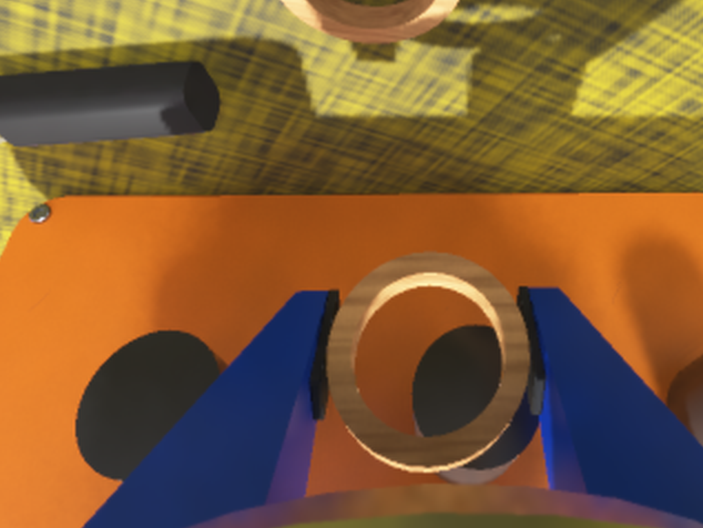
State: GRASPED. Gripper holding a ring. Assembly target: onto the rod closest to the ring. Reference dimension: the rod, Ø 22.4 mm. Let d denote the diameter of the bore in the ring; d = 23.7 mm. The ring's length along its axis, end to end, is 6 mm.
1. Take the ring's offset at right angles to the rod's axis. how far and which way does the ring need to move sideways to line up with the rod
8 mm right

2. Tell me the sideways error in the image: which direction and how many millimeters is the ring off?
Left, 8 mm

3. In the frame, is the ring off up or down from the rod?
up

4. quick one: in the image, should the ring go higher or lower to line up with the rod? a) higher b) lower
b
